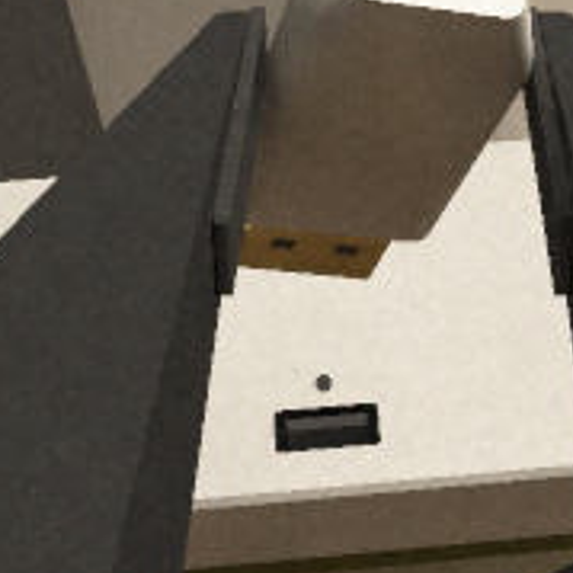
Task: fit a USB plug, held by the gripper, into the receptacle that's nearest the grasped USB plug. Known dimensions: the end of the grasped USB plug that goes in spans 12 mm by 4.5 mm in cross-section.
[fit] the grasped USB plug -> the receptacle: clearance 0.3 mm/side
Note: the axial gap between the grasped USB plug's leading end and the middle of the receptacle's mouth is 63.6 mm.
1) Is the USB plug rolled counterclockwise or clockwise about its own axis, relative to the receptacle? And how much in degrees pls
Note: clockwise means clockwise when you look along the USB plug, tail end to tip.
clockwise, 5.1°
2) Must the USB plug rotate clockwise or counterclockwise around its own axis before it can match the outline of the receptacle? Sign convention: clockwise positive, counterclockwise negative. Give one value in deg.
-5.1
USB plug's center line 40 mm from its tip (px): (423, 3)
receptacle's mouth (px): (326, 427)
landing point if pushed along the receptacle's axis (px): (325, 464)
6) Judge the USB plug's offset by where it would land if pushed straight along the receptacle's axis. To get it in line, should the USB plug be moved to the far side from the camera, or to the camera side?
To the far side from the camera, 4 mm.
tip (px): (301, 249)
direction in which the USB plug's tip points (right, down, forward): [-0.25, 0.58, 0.78]
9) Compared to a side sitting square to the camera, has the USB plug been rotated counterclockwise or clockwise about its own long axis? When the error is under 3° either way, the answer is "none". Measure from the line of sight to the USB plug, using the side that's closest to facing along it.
counterclockwise
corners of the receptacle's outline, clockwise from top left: (273, 411), (377, 402), (380, 444), (275, 453)
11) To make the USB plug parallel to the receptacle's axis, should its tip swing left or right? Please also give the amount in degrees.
right, 14.3°
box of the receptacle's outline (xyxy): [273, 402, 380, 453]
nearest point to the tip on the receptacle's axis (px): (303, 202)
